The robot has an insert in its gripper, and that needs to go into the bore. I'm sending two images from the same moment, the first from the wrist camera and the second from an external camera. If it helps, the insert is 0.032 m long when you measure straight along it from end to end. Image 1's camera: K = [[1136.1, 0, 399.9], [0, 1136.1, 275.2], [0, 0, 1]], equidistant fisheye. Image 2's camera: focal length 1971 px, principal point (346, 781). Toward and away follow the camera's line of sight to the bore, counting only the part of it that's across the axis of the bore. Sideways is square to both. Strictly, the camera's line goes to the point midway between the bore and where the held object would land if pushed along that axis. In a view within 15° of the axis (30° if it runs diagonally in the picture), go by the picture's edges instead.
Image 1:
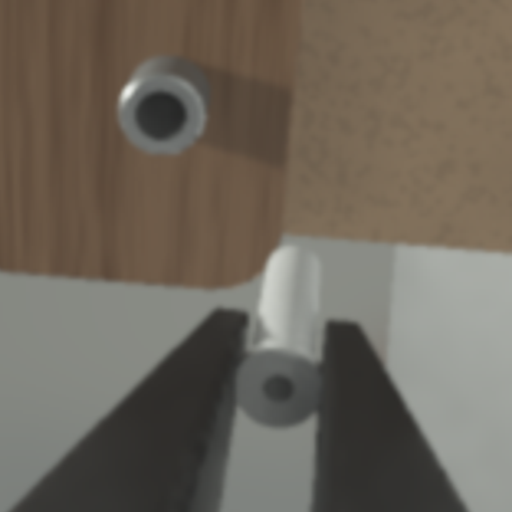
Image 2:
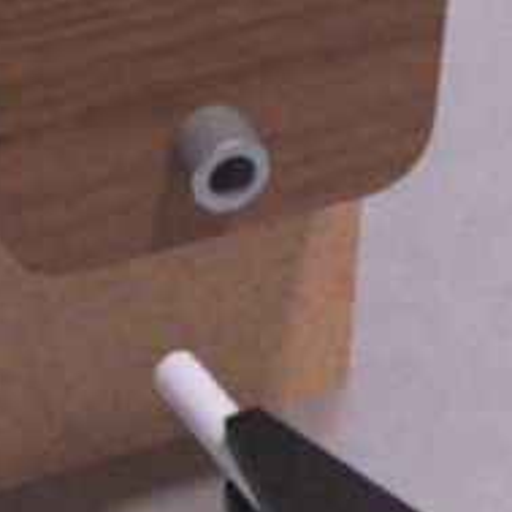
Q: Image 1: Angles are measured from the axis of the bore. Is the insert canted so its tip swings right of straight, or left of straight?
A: Right

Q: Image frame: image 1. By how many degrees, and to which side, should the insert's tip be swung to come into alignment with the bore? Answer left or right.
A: 3 degrees, left

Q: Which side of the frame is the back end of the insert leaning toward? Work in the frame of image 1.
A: Left

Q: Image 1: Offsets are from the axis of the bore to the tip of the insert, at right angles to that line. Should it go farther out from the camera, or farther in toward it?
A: Farther in toward the camera, 11.7 mm.

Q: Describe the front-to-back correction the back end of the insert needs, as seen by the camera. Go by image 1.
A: Leaning away from the camera

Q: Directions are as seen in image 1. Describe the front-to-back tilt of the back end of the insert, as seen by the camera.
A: Leaning toward the camera

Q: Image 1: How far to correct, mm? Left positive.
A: 20.4 mm

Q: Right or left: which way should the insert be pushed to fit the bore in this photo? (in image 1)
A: It should be pushed to the left.
